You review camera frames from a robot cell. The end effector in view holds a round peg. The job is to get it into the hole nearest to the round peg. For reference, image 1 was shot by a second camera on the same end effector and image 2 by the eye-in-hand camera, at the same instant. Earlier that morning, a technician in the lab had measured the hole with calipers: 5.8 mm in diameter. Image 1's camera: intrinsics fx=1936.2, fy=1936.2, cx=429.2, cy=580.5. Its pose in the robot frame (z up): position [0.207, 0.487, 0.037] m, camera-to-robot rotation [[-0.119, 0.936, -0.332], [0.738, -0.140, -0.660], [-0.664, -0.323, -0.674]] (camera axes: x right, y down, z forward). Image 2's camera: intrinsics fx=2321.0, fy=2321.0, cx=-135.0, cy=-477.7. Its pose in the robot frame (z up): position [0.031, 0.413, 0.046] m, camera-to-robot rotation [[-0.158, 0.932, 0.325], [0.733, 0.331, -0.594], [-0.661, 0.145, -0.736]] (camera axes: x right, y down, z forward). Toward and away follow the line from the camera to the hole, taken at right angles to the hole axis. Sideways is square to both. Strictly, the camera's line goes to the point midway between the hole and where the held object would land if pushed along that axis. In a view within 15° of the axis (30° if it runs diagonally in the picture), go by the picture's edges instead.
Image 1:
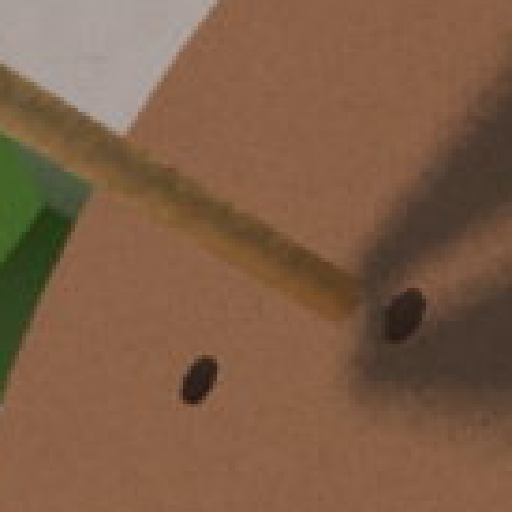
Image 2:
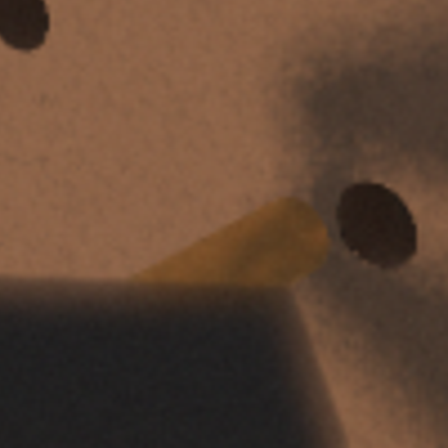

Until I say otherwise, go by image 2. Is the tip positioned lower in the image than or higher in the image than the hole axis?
Higher

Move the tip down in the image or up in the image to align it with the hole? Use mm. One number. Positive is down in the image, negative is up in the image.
2.5

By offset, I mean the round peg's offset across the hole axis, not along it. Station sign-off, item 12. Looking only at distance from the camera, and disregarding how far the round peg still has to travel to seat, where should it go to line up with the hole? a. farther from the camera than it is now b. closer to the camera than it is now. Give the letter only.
b

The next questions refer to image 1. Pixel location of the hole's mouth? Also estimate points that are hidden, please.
(402, 315)

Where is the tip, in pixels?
(344, 300)

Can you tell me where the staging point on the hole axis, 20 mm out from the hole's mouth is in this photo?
(256, 225)

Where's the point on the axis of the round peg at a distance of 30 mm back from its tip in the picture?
(97, 154)

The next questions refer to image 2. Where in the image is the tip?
(295, 234)

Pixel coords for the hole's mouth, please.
(376, 225)

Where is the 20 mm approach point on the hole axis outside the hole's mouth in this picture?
(208, 349)

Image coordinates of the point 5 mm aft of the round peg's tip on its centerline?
(251, 259)

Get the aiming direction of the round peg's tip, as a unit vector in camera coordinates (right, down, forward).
[0.70, -0.10, 0.71]

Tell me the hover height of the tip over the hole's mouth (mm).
5.4 mm

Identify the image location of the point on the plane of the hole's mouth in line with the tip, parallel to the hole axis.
(338, 204)

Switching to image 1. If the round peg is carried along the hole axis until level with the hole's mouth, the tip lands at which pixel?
(381, 323)

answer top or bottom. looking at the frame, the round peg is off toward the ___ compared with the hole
bottom
